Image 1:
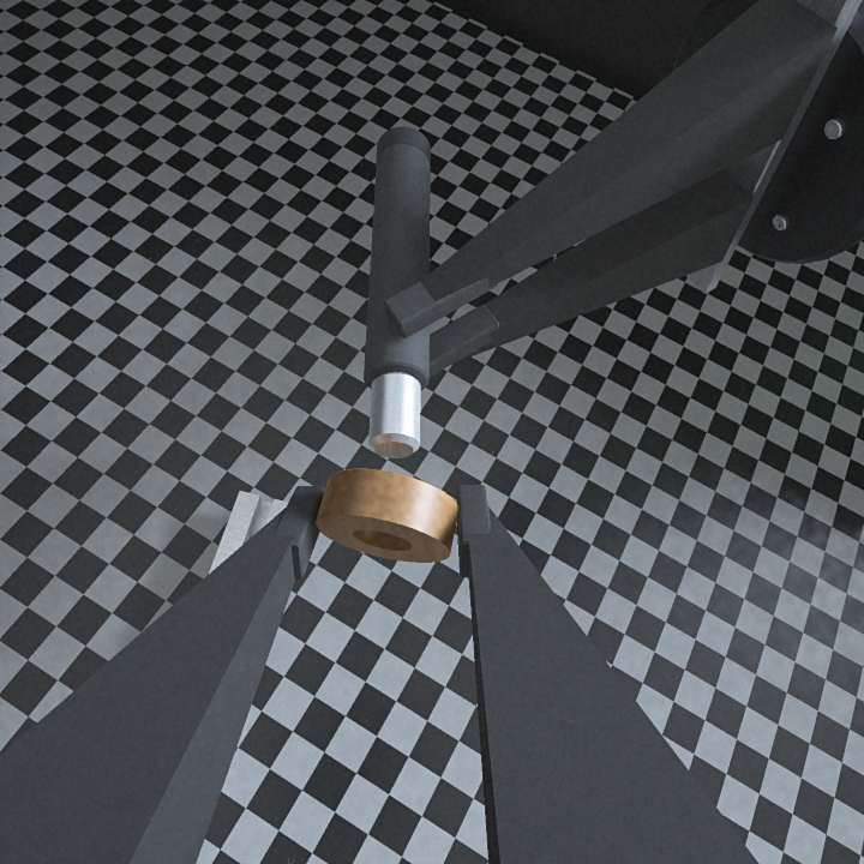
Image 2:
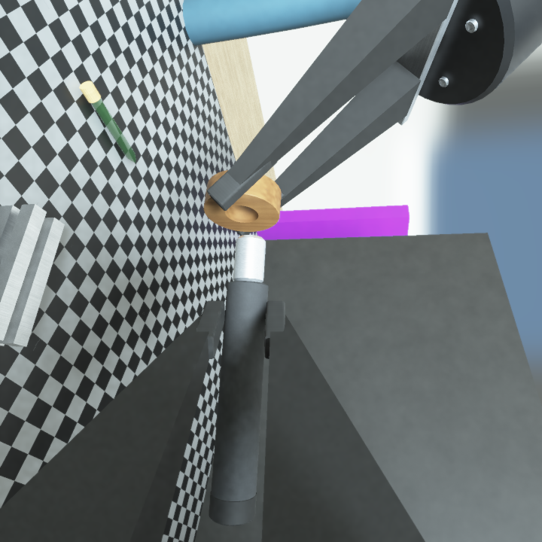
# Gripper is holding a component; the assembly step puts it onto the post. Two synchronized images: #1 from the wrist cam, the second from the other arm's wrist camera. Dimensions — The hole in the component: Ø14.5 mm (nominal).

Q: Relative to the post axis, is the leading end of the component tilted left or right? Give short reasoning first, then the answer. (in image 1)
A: Leading end at (393, 497)
10 mm back along its center line: (383, 535)
If it were straight, that would be at (392, 536)
The difference has a component of 8.4 px left
At about 4.2 px/mm, that's 8.4 / 4.2 = 2.0 mm
Its back end leans asin(2.0 / 10) = 12° that way, so its leading end points right
So: Right

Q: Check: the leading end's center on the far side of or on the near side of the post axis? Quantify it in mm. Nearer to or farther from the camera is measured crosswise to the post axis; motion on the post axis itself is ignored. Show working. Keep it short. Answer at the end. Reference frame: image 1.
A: Image 1: leading end at (393, 497), post at (394, 450)
Image 2: leading end at (241, 214), post at (251, 237)
Let g be the gap along the axis, d the offset away from image 1's camera, and s the offset to the right in image 1
s ≈ 0.2 mm
In image 1 it looks 11.5 mm out along the axis: 0.91 g + 0.42 d = 11.5
In image 2 it looks -4.8 mm across the axis (right is positive): -0.97 d - 0.26 s = -4.8
Solving: g = 10.4 mm, d = 4.9 mm
So: 4.9 mm to the far side

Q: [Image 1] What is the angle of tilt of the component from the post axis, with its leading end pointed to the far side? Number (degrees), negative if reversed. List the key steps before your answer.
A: If it were straight, the component would be seen about 69° from end-on
It's seen about 71° from end-on
Its back end leans 71 - 69 = 2° to the far side, so its leading end points to the near side
So: -2

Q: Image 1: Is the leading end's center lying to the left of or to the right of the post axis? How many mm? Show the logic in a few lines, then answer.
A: Leading end at (393, 497), post at (394, 450)
Gap along the axis ≈ 10.4 mm
Pushed straight on, it lands at (394, 458)
Its miss has a component of 0.9 px right
Scale that way ≈ 4.01 px/mm
Offset = 0.9 / 4.01 = 0.2 mm
So: 0.2 mm right
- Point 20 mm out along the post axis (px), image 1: (391, 528)
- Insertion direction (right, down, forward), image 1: [-0.01, -0.89, 0.45]
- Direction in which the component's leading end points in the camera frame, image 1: [0.19, -0.88, 0.44]
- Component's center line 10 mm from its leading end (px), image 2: (244, 194)
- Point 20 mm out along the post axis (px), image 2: (254, 193)
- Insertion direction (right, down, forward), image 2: [-0.05, 0.98, -0.17]
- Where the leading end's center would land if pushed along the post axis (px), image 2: (240, 237)
